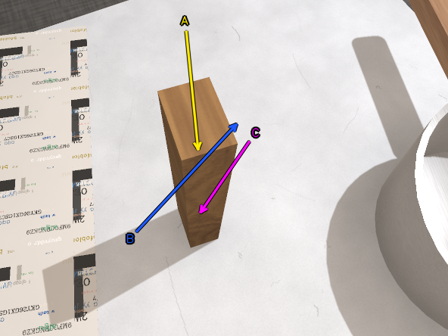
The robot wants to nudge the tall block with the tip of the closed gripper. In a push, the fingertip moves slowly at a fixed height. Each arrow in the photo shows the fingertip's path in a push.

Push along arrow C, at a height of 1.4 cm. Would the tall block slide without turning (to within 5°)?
No
